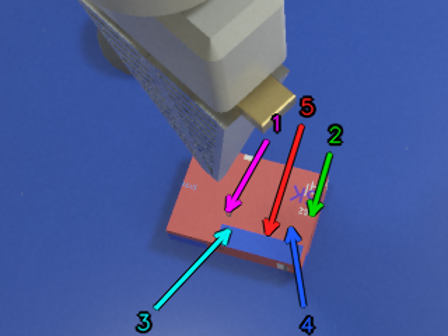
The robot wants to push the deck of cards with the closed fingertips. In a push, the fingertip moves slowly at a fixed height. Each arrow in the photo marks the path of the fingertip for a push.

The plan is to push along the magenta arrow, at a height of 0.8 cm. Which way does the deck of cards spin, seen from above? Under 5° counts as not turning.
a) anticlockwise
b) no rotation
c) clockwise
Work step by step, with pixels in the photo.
The push goes from (266, 141) to (228, 209).
In the photo, it goes mostly down.
The center of mass is at (248, 207).
The push's line passes left of the center of mass.
Pushing down, left of the center of mass, turns it counterclockwise.
Answer: a
